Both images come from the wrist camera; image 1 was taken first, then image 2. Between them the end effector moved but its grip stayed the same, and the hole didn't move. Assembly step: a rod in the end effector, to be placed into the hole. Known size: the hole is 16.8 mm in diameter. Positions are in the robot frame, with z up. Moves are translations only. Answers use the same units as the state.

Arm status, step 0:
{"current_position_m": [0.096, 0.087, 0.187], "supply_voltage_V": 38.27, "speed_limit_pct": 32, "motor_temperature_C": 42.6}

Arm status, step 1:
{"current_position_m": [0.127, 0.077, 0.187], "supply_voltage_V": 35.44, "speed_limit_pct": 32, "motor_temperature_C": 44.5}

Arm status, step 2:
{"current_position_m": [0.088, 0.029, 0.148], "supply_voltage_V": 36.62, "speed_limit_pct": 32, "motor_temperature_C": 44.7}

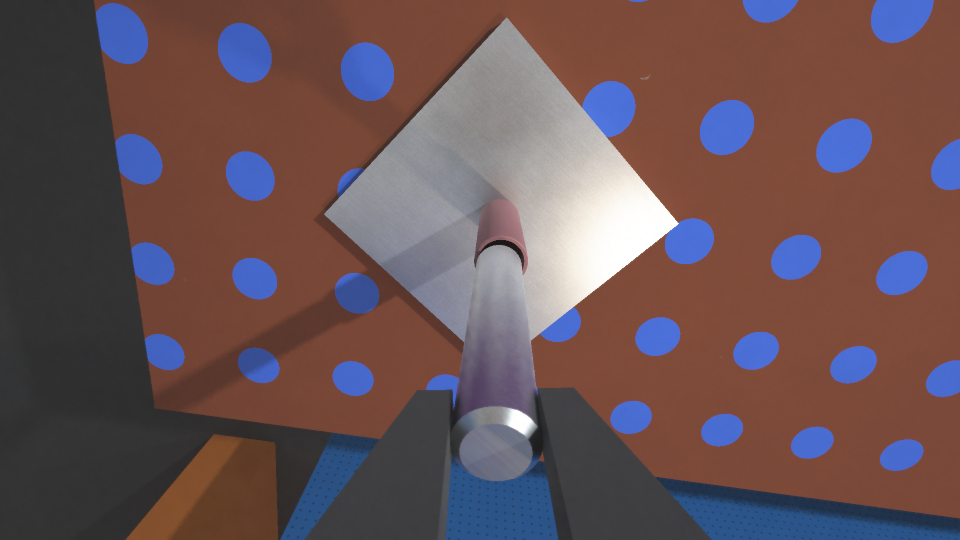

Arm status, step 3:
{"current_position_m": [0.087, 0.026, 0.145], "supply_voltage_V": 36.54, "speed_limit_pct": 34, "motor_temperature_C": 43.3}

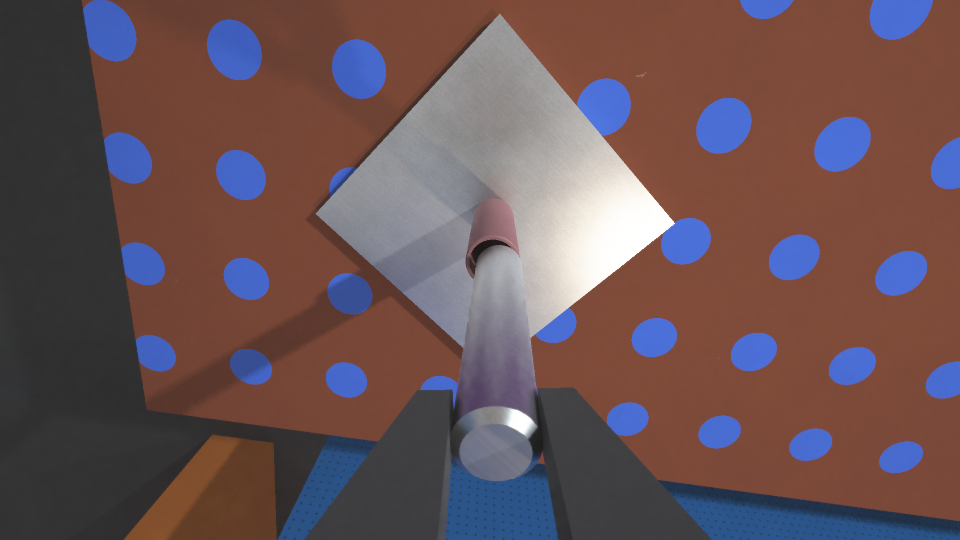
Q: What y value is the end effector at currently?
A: 0.026 m

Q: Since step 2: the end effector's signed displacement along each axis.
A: [-0.001, -0.003, -0.003]
